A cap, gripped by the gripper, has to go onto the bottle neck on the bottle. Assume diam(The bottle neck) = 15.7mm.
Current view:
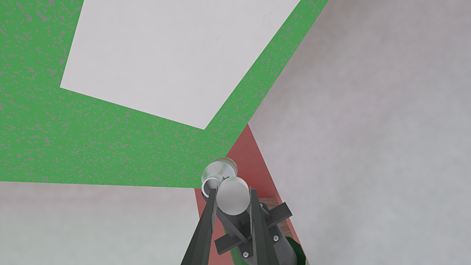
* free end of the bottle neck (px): (212, 187)
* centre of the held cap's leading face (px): (233, 191)
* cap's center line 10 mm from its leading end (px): (233, 194)
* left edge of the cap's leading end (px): (218, 191)
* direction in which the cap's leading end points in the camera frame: [0.01, 0.04, 1.00]
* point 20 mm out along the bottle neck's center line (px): (208, 193)

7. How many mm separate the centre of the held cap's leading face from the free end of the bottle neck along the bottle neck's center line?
Can't tell exactly from nearly end-on: roughly 1 to 20 mm. A look from the side would help.
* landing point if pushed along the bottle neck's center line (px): (234, 188)
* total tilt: 1 degree
